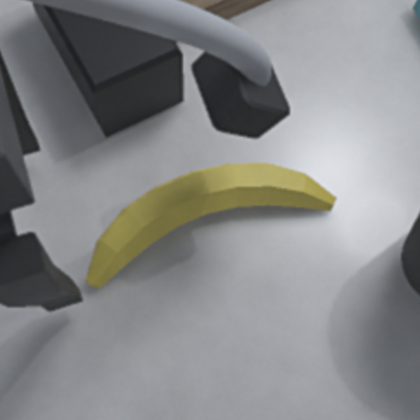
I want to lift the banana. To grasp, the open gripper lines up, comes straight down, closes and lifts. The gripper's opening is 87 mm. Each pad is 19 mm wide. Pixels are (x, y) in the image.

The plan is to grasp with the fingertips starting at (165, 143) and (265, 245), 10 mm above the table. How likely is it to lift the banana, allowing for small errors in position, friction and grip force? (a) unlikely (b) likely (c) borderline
b
